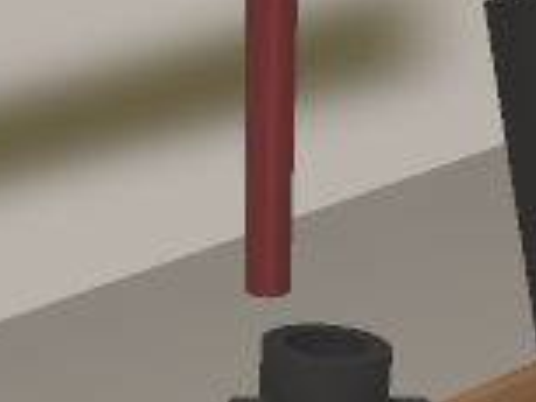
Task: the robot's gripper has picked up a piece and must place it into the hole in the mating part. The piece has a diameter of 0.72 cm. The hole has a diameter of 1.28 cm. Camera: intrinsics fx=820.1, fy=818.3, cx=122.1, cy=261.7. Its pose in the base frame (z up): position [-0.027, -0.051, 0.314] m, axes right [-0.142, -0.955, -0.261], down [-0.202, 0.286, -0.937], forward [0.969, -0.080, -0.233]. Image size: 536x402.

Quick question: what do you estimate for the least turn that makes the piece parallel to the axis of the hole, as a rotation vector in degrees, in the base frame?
[3, 5, 2]

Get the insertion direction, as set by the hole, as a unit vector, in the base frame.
[0.03, 0.26, -0.97]

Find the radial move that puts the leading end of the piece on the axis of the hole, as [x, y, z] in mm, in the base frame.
[-5.6, -7.6, -2.2]

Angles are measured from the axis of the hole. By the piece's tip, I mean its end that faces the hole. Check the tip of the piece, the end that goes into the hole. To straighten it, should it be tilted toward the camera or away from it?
Toward the camera

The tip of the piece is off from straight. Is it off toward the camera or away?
away

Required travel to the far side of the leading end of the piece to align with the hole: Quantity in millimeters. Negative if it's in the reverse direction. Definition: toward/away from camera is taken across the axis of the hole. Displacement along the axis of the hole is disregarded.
-2.5

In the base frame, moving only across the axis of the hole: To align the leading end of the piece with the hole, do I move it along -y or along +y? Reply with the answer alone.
-y

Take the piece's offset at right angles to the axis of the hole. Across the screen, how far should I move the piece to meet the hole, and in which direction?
9.4 mm to the right
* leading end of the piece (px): [267, 289]
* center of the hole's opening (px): [325, 343]
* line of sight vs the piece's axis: 68°
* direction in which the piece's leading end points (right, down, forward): [0.05, 0.94, 0.34]
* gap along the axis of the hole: 7.5 mm
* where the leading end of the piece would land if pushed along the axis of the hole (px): [265, 334]
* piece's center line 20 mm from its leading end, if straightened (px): [272, 164]
